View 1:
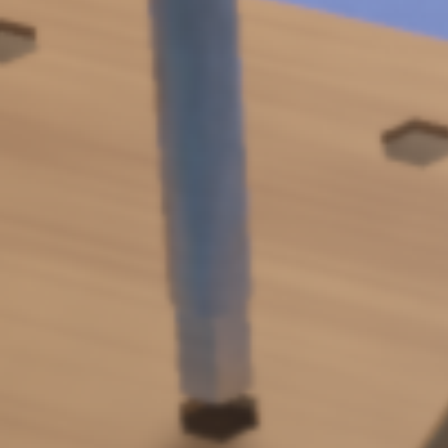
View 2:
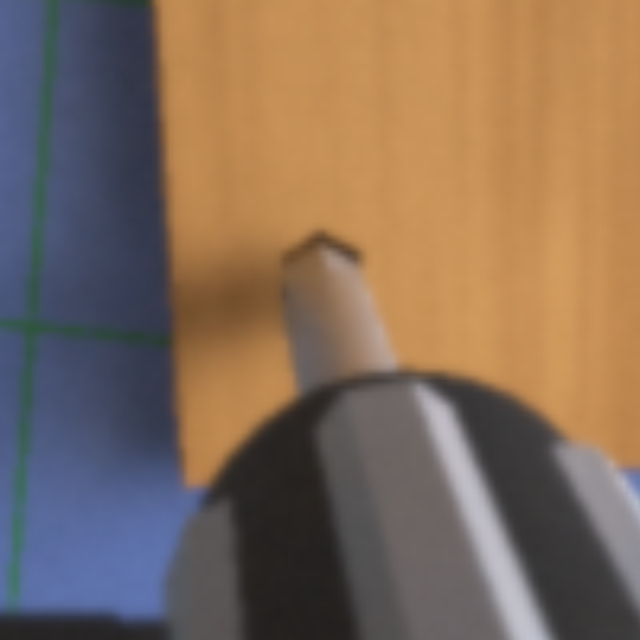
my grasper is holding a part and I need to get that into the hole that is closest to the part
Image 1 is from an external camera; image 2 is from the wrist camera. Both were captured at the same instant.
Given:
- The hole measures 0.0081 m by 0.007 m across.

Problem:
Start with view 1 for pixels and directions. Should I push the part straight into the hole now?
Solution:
Yes. It's lined up and straight, so push it straight in.
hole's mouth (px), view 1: (219, 415)
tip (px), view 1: (215, 382)
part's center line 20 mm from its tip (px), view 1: (204, 199)
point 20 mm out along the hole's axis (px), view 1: (207, 235)
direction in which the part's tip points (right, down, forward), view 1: [0.03, 0.74, 0.67]
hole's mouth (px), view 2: (322, 276)
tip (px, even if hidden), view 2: (321, 287)
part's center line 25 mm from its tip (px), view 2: (342, 364)
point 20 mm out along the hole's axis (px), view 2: (336, 334)
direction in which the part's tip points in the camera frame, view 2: [-0.14, -0.37, 0.92]
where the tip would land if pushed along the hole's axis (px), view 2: (318, 277)
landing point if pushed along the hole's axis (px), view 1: (217, 416)

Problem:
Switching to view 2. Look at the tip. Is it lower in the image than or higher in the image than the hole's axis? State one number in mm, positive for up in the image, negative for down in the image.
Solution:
0.0
